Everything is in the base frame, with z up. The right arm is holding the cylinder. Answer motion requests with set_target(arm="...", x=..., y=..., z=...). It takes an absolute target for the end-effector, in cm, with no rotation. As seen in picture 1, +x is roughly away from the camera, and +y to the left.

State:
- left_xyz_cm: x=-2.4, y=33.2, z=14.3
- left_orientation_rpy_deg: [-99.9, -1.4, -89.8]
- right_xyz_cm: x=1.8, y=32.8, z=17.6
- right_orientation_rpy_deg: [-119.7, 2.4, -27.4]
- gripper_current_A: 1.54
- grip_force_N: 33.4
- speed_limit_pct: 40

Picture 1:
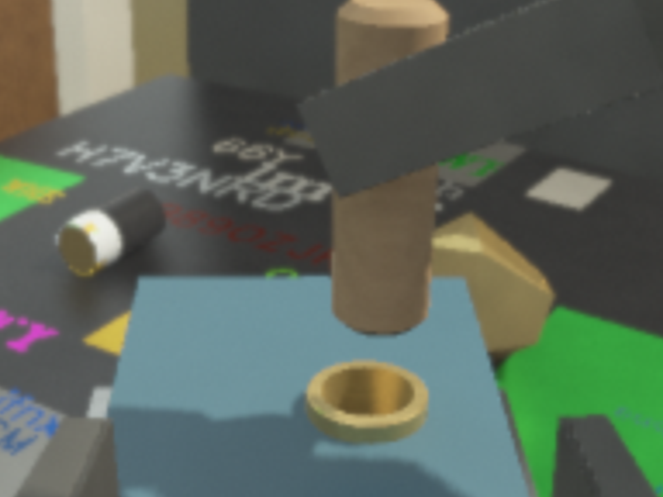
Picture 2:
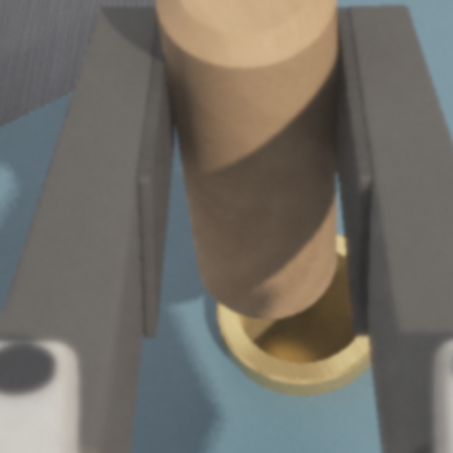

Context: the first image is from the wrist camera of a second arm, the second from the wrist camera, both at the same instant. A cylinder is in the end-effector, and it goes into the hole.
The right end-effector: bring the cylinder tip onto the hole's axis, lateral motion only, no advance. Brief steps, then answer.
Now at x=1.8, y=32.8, z=17.6
Move by x=0.5, y=0.1, z=0.0
x: 1.8 + 0.5 = 2.3
y: 32.8 + 0.1 = 32.9
z: 17.6 + 0.0 = 17.6
=> set_target(arm="right", x=2.3, y=32.9, z=17.6)
